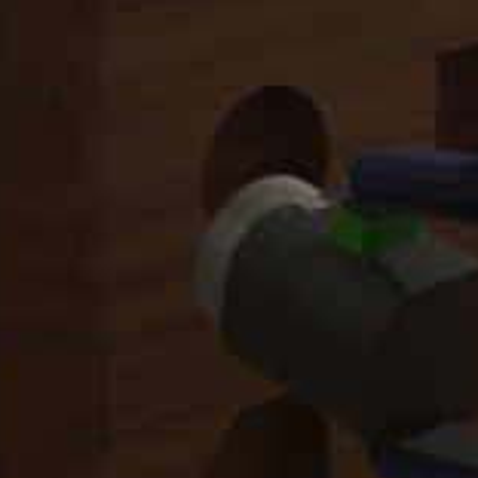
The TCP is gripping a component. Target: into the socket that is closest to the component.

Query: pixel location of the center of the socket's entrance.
(267, 169)

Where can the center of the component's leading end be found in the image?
(254, 248)

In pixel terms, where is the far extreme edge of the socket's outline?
(322, 189)

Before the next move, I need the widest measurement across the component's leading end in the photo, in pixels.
156 px

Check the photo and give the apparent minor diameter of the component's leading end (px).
97 px

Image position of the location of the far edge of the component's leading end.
(300, 261)

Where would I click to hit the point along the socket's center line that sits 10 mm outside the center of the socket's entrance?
(319, 185)

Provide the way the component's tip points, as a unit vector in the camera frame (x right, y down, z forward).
[-0.72, -0.29, 0.64]

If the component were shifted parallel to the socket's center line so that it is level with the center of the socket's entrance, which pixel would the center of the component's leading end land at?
(201, 229)

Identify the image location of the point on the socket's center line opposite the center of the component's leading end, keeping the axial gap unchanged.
(320, 186)

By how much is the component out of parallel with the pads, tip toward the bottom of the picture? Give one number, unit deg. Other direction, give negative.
-17

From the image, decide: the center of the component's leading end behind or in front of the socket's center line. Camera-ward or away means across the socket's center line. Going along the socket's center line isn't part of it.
In front

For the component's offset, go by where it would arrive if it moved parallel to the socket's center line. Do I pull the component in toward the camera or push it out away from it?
Push it out away from the camera, 8.2 mm.

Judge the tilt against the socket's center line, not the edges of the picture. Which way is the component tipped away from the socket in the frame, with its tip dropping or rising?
rising

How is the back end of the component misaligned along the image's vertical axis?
Tilted down

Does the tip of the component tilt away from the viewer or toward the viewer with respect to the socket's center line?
Toward

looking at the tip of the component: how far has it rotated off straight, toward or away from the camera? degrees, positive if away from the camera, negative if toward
-4°
